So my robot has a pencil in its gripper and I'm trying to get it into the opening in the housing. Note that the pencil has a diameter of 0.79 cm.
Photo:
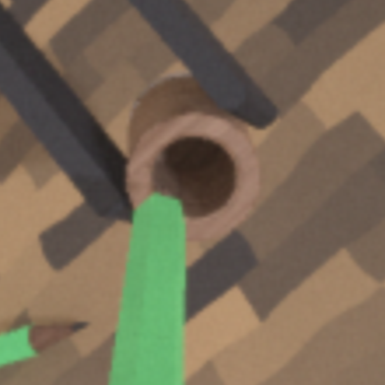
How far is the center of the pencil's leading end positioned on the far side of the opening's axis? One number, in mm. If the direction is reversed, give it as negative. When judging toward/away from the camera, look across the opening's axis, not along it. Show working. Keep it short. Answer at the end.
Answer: Leading end at [162, 189], opening at [194, 179]
Gap along the axis ≈ 7.6 mm
Pushed straight in, it lands at [161, 175]
Its miss has a component of 7.0 px to the near side
Scale that way ≈ 5.73 px/mm
Offset = 7.0 / 5.73 = 1.2 mm
So: -1.2
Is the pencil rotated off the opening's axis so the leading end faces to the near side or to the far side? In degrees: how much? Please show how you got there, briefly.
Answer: If it were straight, the pencil would be seen about 17° from end-on
It's seen about 16° from end-on
Its back end leans 17 - 16 = 1° to the near side, so its leading end points to the far side
So: far side, 1°
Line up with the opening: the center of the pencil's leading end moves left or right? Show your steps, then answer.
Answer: Leading end at [162, 189], opening at [194, 179]
Gap along the axis ≈ 7.6 mm
Pushed straight in, it lands at [161, 175]
Its miss has a component of 32.3 px left
Scale that way ≈ 6.02 px/mm
Offset = 32.3 / 6.02 = 5.4 mm
So: right
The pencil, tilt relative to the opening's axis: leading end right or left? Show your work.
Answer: Leading end at [162, 189]
50 mm back along its center line: [153, 298]
If it were straight, that would be at [170, 308]
The difference has a component of 15.4 px left
At about 8.12 px/mm, that's 15.4 / 8.12 = 1.9 mm
Its back end leans asin(1.9 / 50) = 2° that way, so its leading end points right
So: right
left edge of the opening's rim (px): [151, 184]
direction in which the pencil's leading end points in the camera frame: [0.04, -0.46, 0.89]
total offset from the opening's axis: 5.5 mm
